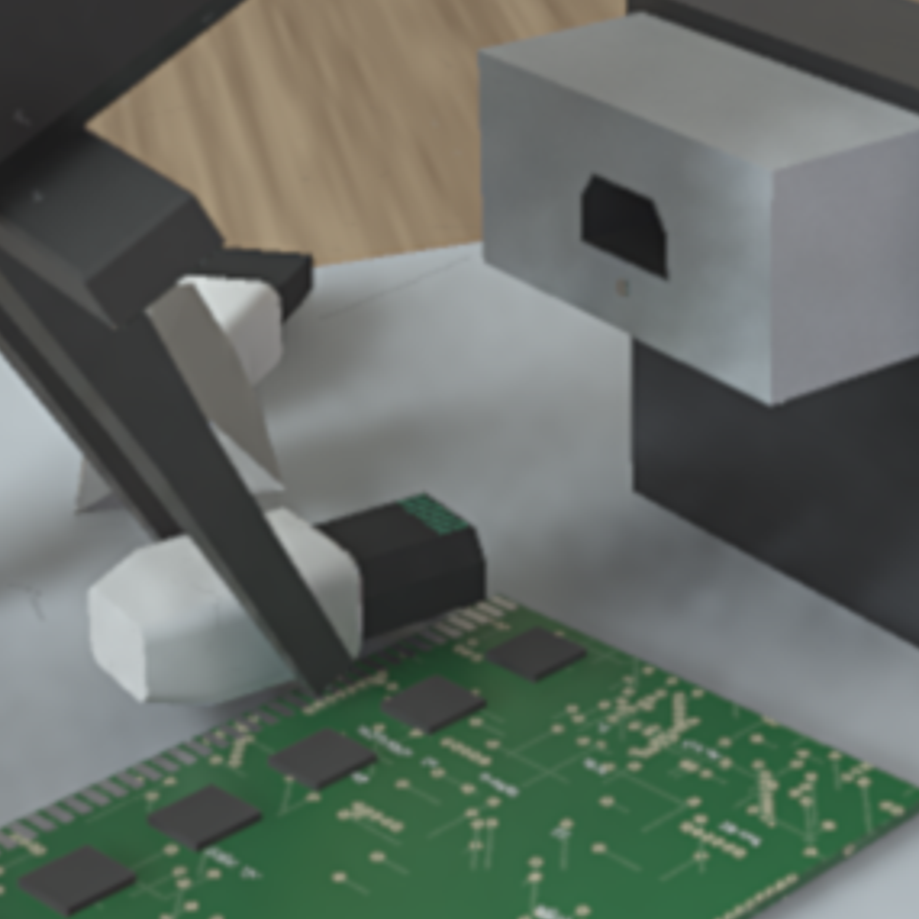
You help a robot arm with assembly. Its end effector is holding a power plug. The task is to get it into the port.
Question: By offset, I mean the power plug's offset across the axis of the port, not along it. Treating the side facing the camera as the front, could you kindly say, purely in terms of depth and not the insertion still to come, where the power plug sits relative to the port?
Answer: Behind it
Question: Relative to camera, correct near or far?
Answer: Near
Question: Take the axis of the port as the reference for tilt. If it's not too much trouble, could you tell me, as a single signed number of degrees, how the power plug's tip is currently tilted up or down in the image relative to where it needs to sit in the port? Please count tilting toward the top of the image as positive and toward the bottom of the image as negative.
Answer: -2°
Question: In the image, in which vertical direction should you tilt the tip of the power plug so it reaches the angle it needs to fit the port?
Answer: Up
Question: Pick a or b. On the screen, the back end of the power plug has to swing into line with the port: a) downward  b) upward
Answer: a
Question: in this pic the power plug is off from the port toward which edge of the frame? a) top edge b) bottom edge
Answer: b
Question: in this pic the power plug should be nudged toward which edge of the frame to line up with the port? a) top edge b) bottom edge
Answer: a
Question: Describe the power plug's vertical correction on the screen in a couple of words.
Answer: Move it up
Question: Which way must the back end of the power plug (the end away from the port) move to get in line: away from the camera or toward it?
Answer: Toward it
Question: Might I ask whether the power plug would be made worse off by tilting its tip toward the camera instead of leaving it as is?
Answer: Yes
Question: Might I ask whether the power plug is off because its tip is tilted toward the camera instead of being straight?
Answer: Yes
